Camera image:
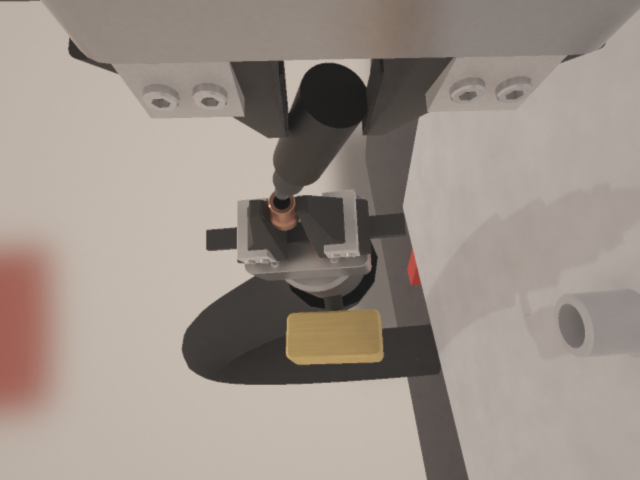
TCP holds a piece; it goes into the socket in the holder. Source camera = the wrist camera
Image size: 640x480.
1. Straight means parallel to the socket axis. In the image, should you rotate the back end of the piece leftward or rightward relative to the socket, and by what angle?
Leftward, 13°
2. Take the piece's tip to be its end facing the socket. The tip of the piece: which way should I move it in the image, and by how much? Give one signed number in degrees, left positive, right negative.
-13°
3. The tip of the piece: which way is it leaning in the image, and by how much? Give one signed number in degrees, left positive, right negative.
13°
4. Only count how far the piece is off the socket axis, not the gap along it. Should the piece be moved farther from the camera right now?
No
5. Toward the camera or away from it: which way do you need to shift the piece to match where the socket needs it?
Toward
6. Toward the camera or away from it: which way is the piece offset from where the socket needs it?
Away
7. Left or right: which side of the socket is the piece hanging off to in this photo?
right
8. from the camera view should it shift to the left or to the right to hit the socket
to the left
